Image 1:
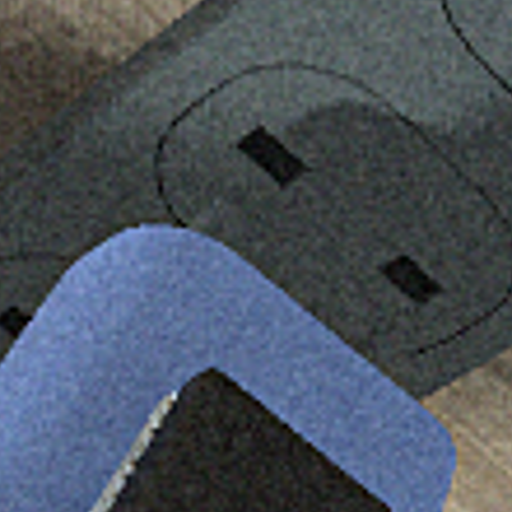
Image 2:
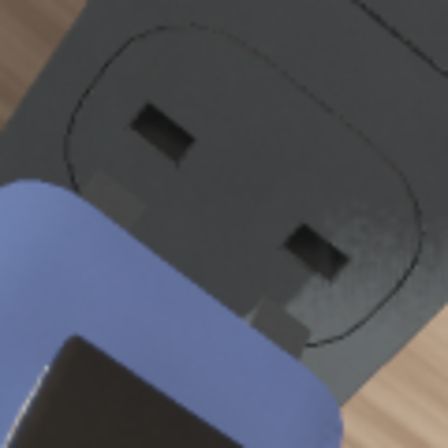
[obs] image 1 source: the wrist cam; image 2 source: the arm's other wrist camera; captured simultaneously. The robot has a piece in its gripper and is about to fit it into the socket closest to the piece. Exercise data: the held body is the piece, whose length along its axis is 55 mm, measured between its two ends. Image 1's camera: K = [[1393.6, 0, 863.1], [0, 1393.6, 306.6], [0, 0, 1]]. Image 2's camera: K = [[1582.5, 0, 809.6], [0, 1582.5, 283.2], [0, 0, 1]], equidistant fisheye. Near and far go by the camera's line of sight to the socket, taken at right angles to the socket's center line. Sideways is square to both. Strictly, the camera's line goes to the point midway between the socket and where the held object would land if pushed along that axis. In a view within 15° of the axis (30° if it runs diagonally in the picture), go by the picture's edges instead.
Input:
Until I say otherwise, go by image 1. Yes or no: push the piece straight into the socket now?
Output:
Yes. It's lined up and straight, so guide it straight in.

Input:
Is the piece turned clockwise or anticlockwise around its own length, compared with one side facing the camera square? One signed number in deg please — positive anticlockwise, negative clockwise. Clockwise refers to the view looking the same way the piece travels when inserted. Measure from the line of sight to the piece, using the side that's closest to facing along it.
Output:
-24
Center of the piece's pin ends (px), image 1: (312, 288)
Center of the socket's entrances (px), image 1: (342, 221)
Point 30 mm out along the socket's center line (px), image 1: (264, 390)
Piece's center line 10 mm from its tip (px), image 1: (285, 346)
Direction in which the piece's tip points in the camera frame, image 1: [-0.02, -0.63, 0.78]
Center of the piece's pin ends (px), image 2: (198, 259)
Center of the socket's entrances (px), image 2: (238, 195)
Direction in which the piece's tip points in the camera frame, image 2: [0.02, -0.56, 0.83]
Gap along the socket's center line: 12.9 mm
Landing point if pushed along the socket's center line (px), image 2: (237, 194)
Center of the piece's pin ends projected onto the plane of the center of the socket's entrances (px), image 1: (343, 222)
